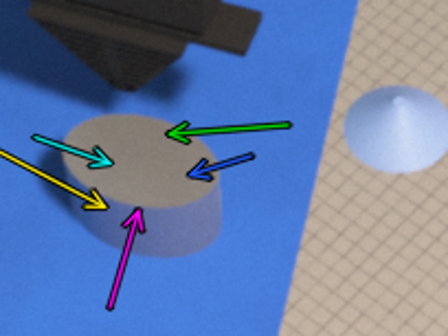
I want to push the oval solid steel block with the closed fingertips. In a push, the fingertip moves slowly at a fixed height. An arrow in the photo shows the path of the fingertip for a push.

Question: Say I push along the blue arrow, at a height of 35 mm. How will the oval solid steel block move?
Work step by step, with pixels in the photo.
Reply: The push goes from (251, 156) to (190, 174).
In the photo, it goes mostly left.
The center of mass is at (143, 186). Projected to the push's height, it's at (141, 167).
The push's line passes below the center of mass.
Pushing left, below the center of mass, turns it clockwise.
Answer: It slides, and turns clockwise by about 15° (seen from above).
